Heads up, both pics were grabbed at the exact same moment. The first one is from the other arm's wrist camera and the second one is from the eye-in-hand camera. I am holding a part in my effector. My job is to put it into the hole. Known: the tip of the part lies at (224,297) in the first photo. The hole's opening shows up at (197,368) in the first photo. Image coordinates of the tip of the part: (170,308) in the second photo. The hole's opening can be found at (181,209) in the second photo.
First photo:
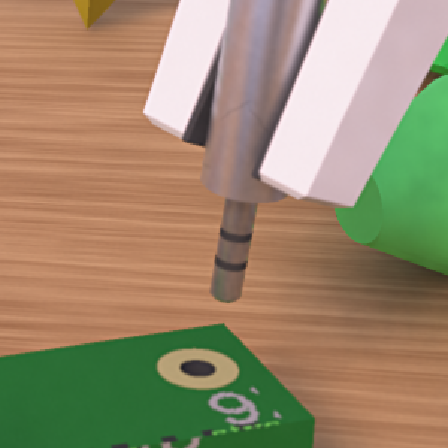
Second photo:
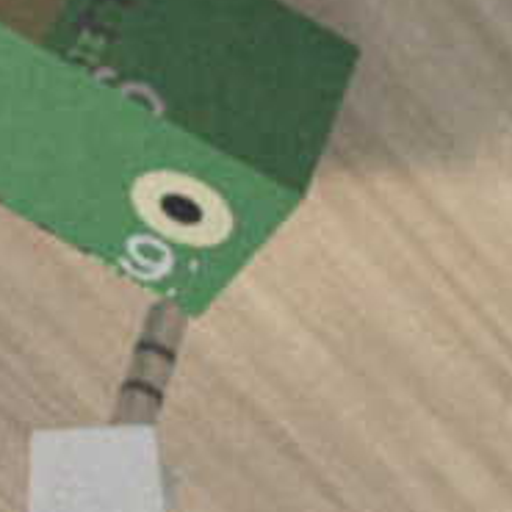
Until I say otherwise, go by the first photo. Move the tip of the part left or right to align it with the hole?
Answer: Left

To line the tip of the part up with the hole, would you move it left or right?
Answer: Left
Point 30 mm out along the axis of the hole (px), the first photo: (209,123)

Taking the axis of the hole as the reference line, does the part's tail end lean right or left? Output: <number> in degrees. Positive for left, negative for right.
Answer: -6

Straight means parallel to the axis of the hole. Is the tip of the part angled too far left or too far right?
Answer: Too far left
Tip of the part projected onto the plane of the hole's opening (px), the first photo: (220,367)
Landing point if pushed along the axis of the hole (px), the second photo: (205,226)

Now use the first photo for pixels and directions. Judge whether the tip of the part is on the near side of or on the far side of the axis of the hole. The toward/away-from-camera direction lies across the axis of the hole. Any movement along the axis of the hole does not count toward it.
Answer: Far side
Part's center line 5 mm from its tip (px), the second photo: (152,361)
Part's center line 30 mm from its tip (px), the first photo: (269,45)
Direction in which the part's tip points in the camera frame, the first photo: [-0.05, 0.91, 0.41]

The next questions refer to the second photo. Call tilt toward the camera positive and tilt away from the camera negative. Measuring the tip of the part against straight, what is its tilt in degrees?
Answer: +3°

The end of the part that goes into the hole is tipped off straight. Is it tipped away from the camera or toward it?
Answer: toward
